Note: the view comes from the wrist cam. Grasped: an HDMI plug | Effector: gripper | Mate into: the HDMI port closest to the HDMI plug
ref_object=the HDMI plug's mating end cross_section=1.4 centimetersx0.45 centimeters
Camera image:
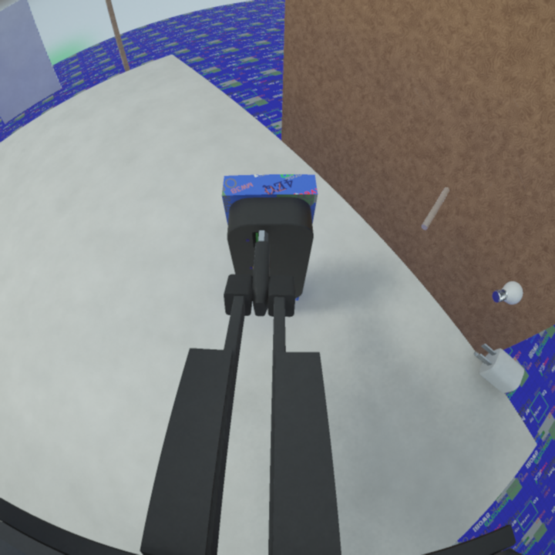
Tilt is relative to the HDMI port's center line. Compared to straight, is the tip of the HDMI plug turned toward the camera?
No
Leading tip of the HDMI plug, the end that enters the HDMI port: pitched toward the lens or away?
Away
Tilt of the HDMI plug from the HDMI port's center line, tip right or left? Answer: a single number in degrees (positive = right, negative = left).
3
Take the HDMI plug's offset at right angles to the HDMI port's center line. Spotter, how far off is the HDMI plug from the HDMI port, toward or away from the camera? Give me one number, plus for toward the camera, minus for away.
+5.9 mm
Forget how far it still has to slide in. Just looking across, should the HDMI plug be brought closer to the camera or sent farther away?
farther away
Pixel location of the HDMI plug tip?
(263, 239)
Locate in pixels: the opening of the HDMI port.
(257, 239)
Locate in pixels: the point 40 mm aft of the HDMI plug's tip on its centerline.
(260, 303)
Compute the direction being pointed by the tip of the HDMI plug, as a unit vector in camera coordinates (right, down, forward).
[0.01, -0.79, 0.62]
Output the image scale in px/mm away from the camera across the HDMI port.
1.0
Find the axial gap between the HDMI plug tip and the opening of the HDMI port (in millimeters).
4.0 mm
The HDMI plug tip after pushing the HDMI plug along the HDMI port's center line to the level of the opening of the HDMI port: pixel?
(263, 233)
